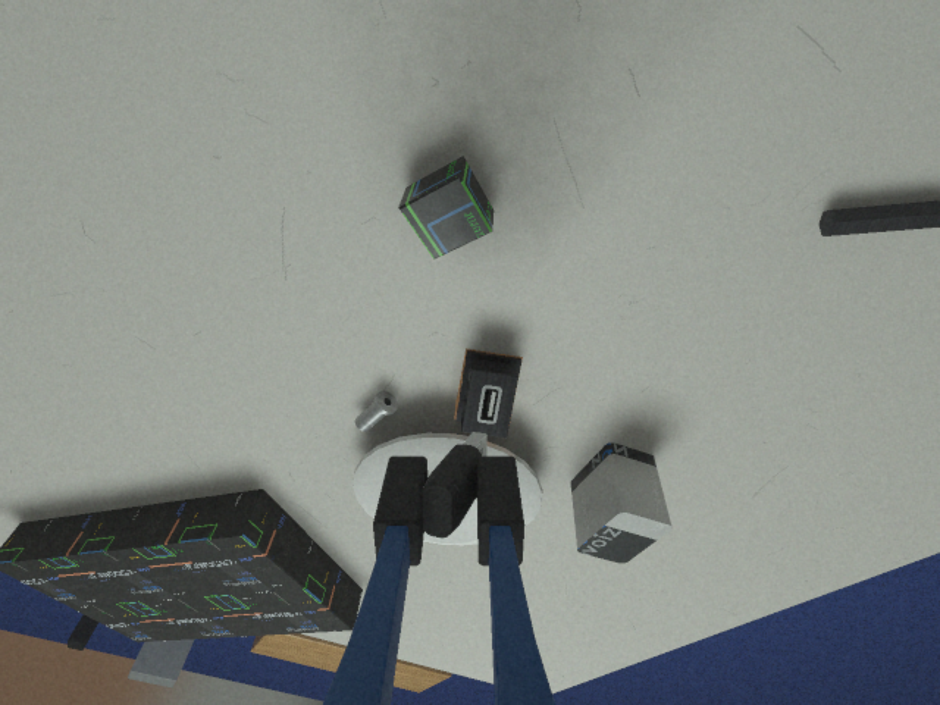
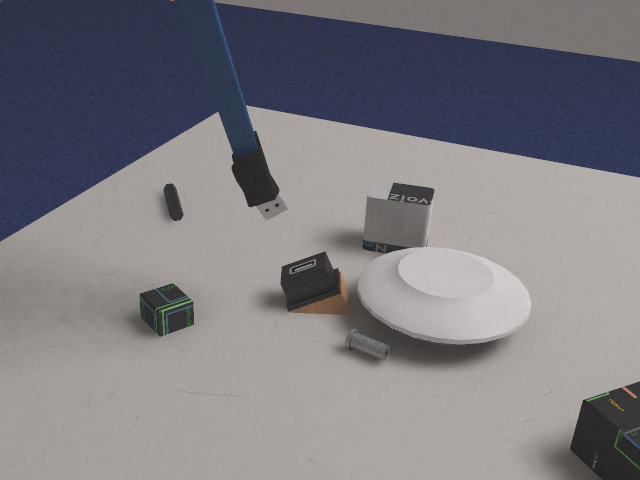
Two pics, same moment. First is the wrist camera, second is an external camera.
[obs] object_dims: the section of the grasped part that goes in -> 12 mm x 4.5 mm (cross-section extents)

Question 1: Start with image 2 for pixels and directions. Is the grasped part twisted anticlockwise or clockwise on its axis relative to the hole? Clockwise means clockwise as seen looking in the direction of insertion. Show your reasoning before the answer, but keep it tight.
Across its tip, its midline runs from [265, 218] to [287, 206]
Matched to the hole, that would run from [264, 217] to [287, 208]
So it's rolled about 9° anticlockwise
Answer: anticlockwise
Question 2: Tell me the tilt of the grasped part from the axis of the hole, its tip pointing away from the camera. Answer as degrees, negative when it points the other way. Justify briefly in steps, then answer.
If it were straight, the grasped part would be seen about 67° from end-on
It's seen about 50° from end-on
Its rear end leans 67 - 50 = 17° nearer to the camera, so its tip points further from the camera
Answer: 17
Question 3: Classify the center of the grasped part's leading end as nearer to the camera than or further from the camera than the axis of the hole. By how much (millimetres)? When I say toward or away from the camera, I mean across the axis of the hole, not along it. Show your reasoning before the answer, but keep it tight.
Image 2: tip at [276, 212], hole at [302, 266]
Image 1: tip at [479, 451], hole at [489, 404]
Let g be the gap along the axis, d the offset away from image 2's camera, and s the offset to the right in image 2
s ≈ -0.4 mm
In image 2 it looks 29.1 mm out along the axis: 0.89 g + 0.46 d = 29.1
In image 1 it looks -4.2 mm across the axis (right is positive): 1.0 d - 0.02 s = -4.2
Solving: g = 34.9 mm, d = -4.2 mm
Answer: nearer, 4.2 mm
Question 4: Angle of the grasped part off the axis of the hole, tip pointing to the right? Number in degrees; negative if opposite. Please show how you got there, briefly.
Tip at [276, 212]
10 mm back along its center line: [267, 198]
If it were straight, that would be at [267, 195]
The difference has a component of 2.0 px to the left
At about 2.11 px/mm, that's 2.0 / 2.11 = 0.9 mm
Its rear end leans asin(0.9 / 10) = 5° that way, so its tip points to the right
Answer: 5
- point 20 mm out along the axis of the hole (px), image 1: [491, 429]
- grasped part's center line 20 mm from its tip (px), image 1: [457, 482]
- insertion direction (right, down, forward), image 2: [0.37, 0.82, 0.44]
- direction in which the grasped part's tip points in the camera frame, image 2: [0.38, 0.62, 0.69]
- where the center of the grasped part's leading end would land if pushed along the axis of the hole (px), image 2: [303, 270]
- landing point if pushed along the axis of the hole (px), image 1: [477, 404]
